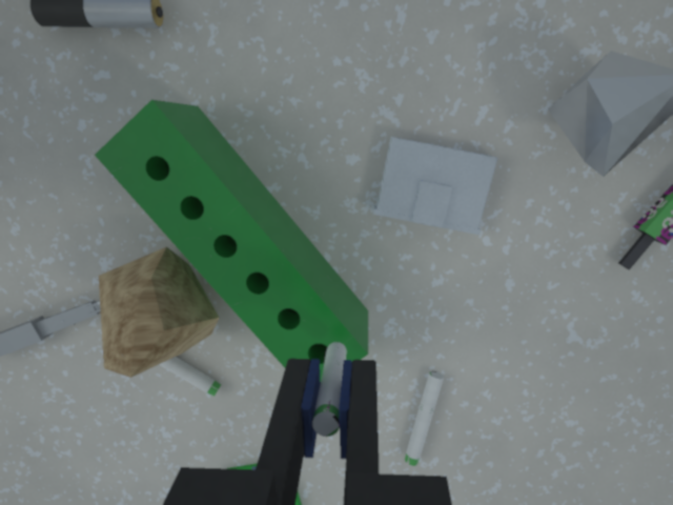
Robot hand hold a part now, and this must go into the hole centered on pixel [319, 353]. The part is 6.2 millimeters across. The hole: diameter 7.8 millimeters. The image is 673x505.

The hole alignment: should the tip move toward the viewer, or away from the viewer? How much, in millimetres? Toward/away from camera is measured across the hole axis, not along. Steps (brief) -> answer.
Tip at (336, 351), hole at (319, 353)
Gap along the axis ≈ 7.7 mm
Pushed straight in, it lands at (338, 341)
Its miss has a component of 16.1 px toward the viewer
Scale that way ≈ 2.71 px/mm
Offset = 16.1 / 2.71 = 5.9 mm
So: Away, 5.9 mm

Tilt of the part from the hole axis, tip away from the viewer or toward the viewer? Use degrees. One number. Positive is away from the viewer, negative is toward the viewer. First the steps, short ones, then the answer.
If it were straight, the part would be seen about 27° from end-on
It's seen about 22° from end-on
Its back end leans 27 - 22 = 5° toward the viewer, so its tip points away from the viewer
So: 5

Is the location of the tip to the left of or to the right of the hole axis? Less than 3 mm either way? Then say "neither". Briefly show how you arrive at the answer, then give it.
Tip at (336, 351), hole at (319, 353)
Gap along the axis ≈ 7.7 mm
Pushed straight in, it lands at (338, 341)
Its miss has a component of 16.5 px to the right
Scale that way ≈ 2.97 px/mm
Offset = 16.5 / 2.97 = 5.6 mm
So: Right

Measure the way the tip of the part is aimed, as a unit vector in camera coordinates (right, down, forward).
[0.05, -0.17, 0.98]

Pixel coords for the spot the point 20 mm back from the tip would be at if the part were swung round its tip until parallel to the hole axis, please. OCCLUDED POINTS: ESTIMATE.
(331, 384)

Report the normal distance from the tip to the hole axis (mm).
8.1 mm
